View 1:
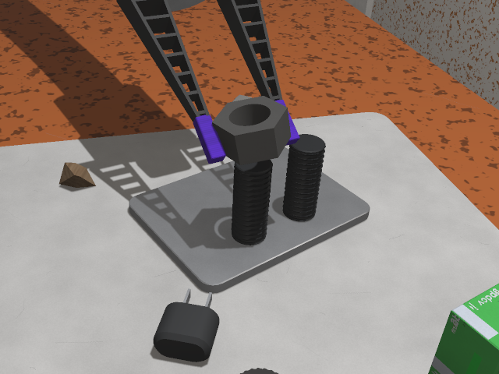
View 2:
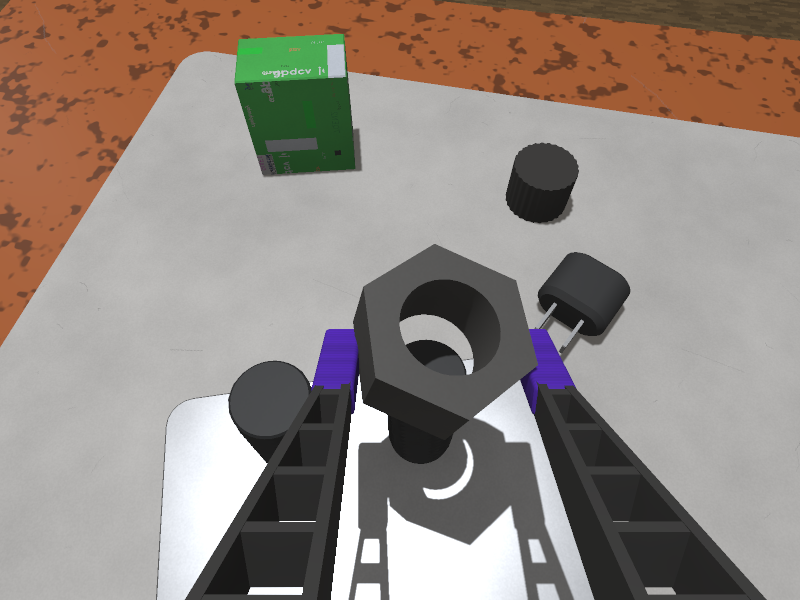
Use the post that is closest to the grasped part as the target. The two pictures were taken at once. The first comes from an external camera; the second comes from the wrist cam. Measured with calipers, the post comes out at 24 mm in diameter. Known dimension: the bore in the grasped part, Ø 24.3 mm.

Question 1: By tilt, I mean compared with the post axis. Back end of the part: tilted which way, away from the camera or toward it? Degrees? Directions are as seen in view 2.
Toward the camera, 2°

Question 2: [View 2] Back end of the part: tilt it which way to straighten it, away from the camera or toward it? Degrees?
Away from the camera, 2°

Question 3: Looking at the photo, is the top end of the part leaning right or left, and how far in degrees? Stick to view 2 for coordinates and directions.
Right, 12°
